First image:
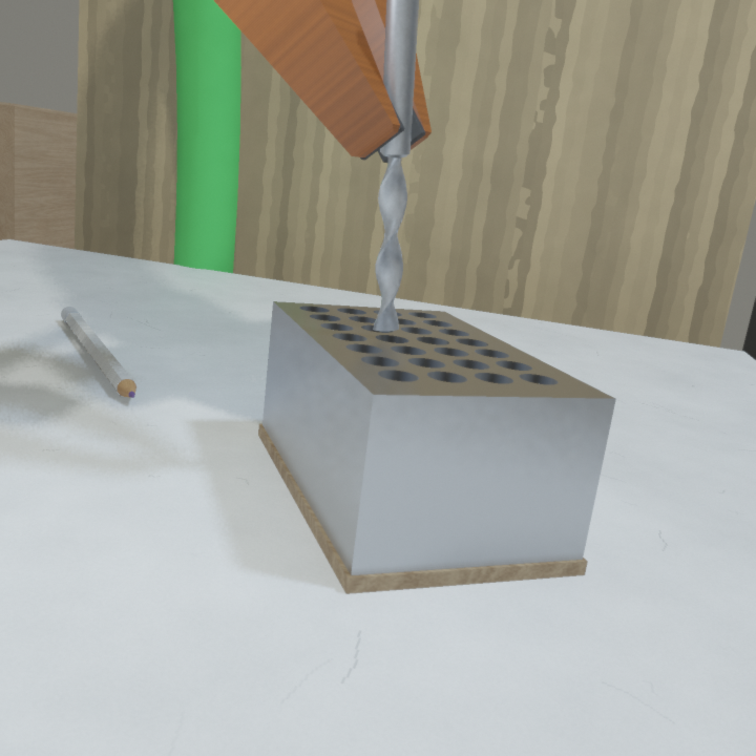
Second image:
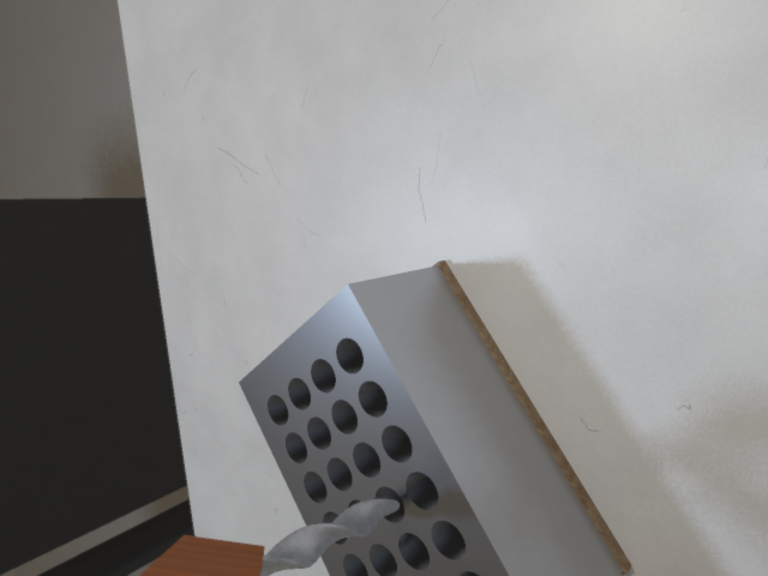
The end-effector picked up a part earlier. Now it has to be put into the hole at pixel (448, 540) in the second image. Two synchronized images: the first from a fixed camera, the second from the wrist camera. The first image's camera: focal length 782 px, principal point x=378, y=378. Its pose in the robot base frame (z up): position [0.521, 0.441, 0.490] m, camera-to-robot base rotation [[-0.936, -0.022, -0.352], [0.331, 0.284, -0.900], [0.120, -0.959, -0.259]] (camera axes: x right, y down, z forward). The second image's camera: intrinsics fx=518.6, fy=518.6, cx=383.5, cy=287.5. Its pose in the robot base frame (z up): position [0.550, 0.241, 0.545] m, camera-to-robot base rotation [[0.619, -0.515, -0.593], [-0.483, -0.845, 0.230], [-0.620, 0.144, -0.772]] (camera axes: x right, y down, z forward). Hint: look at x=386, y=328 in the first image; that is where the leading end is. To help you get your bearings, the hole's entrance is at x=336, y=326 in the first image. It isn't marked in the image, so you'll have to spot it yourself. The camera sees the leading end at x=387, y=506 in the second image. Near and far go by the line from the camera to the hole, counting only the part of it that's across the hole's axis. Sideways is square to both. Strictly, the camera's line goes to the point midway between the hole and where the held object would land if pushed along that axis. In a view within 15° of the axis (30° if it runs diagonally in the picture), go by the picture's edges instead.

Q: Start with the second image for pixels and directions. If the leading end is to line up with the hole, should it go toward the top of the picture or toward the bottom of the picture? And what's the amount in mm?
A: down, 16 mm
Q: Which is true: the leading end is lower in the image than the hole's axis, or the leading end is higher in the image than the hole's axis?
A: higher
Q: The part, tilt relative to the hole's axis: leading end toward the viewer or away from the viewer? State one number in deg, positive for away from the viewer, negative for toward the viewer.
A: 9
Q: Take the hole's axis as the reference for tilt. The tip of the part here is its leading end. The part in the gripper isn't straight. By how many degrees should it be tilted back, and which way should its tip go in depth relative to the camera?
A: 9°, tip toward the camera
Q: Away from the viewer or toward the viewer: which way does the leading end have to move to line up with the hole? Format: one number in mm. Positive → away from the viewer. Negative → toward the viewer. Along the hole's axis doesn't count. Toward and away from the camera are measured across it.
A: -8
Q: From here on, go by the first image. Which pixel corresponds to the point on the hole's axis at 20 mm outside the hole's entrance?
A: x=343, y=264
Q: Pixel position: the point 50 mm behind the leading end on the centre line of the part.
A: x=394, y=161
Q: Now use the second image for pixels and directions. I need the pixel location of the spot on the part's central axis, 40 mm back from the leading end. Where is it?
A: x=277, y=561
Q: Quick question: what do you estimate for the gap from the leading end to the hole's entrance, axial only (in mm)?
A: 3 mm
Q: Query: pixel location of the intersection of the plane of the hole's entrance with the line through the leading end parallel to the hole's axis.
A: x=394, y=501
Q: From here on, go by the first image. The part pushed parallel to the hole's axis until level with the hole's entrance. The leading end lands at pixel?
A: x=384, y=338
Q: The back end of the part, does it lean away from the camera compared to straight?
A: No
